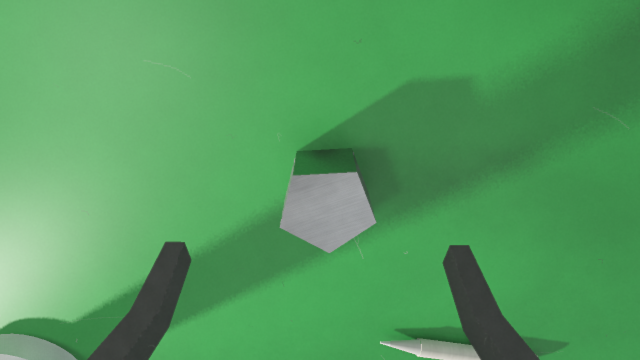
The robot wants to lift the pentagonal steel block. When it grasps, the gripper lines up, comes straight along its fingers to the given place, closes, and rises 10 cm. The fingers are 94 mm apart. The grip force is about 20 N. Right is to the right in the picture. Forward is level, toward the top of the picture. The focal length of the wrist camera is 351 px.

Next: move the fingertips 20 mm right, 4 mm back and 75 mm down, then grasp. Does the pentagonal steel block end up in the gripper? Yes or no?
Yes

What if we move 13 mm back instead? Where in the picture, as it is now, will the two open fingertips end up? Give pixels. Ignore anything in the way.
[193, 277] and [440, 280]

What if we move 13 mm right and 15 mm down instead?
[232, 228] and [465, 231]
